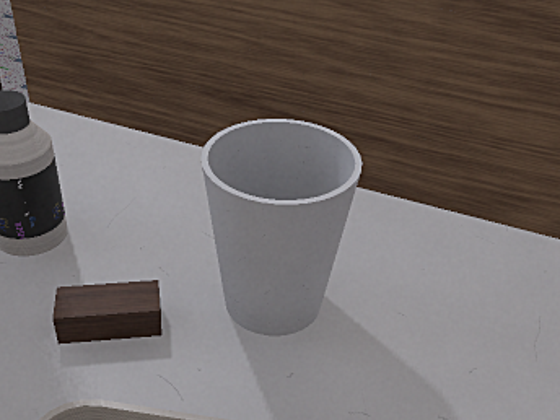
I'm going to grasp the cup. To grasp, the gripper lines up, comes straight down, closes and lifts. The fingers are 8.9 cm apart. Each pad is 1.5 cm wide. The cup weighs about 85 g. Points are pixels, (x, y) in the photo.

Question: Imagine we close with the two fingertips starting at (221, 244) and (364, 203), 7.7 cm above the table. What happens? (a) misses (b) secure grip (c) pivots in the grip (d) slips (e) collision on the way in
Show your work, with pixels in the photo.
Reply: Way in: clear.
The fingers overlap it by 2.9 cm from their tips.
Width at the pads: 8.0 cm
Once gripped, the pads press on it about 20° from head-on.
Weight: about 85 g
Center of mass: (276, 238), 2.2 cm horizontally from the middle of where it's gripped
The pads can hold that.
Answer: b
